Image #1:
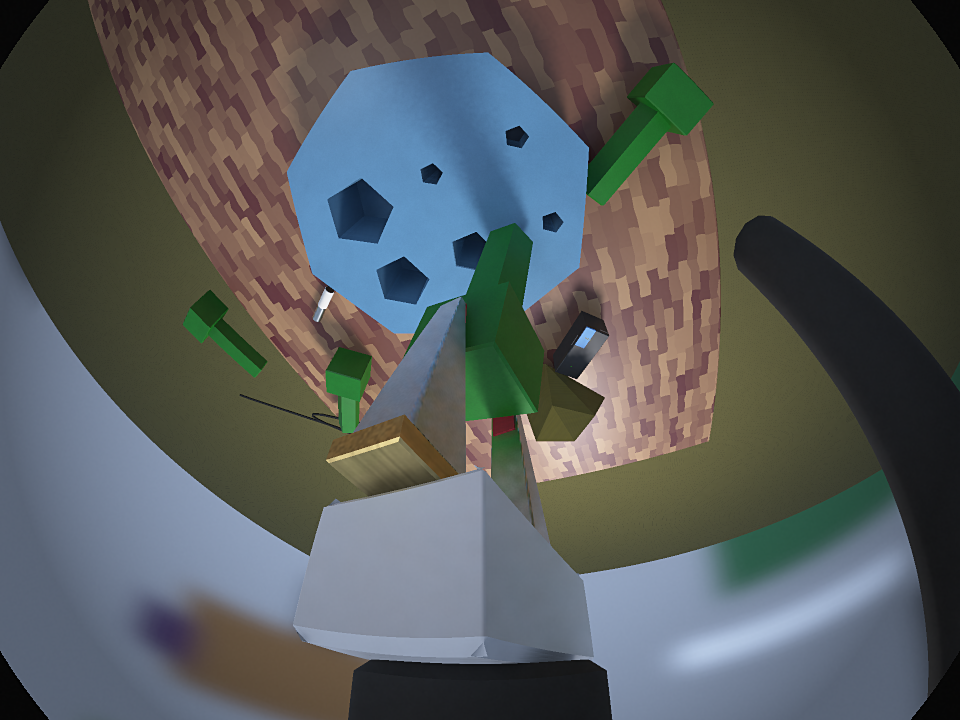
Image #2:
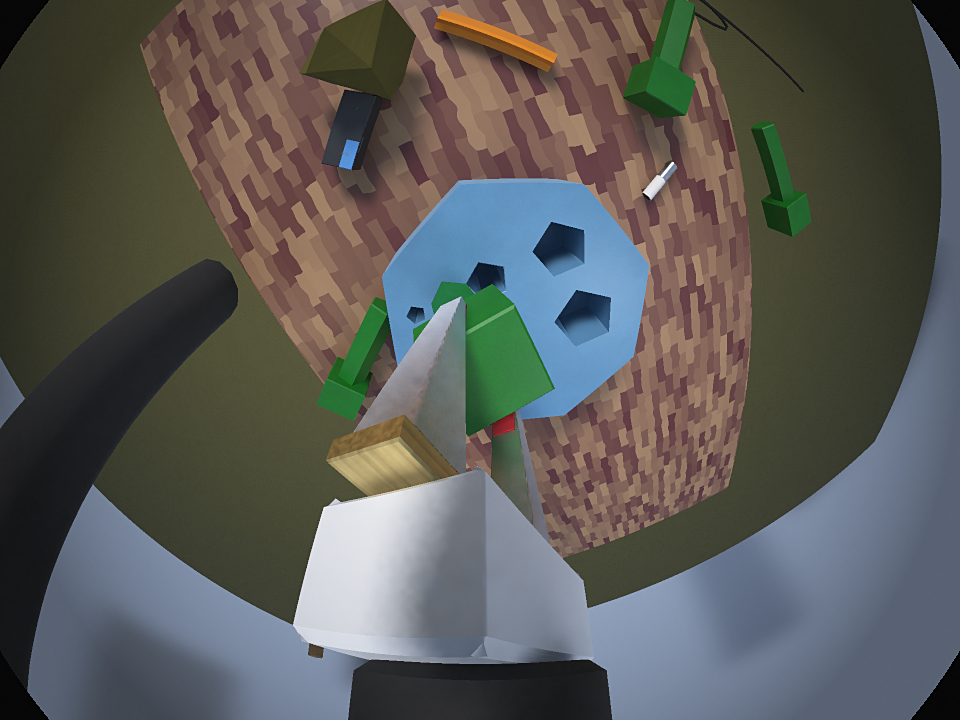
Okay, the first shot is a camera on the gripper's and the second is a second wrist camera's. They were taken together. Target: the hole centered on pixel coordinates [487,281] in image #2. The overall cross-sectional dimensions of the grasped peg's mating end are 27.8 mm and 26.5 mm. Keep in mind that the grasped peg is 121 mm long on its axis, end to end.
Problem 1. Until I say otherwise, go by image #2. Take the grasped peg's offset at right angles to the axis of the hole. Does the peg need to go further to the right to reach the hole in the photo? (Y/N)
Y
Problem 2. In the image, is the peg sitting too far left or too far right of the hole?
Left
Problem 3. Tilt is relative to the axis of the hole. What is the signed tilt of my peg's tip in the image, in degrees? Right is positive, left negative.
-8°
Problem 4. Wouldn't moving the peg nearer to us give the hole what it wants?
Yes
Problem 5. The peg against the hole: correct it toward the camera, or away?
toward the camera
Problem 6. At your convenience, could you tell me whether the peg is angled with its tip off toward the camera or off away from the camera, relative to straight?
Away
